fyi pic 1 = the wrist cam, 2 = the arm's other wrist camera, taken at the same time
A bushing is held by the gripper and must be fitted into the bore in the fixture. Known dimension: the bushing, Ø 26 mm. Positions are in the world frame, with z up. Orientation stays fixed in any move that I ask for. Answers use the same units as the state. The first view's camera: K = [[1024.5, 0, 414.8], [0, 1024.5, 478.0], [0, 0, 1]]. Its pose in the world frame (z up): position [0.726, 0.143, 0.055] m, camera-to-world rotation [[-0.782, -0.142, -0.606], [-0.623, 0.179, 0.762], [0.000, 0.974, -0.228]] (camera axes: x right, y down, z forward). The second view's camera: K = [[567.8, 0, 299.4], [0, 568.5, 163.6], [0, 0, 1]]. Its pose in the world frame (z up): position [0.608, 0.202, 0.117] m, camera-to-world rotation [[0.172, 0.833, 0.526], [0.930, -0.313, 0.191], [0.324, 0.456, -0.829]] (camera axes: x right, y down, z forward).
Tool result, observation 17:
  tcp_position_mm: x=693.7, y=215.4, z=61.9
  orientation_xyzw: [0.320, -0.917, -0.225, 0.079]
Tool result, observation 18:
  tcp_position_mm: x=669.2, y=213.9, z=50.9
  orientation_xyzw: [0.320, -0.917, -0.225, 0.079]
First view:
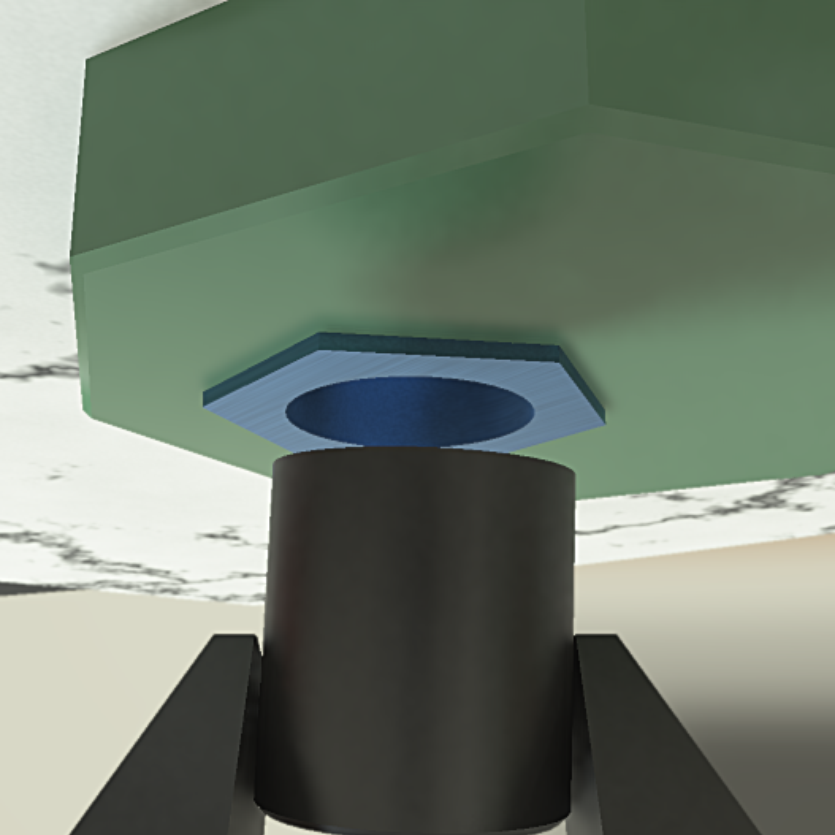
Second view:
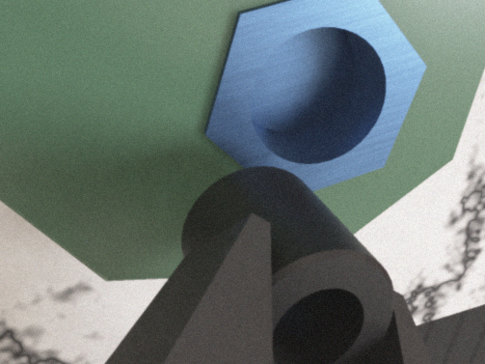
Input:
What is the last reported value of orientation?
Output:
[0.320, -0.917, -0.225, 0.079]

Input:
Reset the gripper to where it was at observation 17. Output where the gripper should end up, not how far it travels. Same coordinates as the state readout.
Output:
x=693.7, y=215.4, z=61.9

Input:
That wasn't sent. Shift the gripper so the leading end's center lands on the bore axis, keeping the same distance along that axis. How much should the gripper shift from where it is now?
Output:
x=-14.9, y=20.9, z=0.0
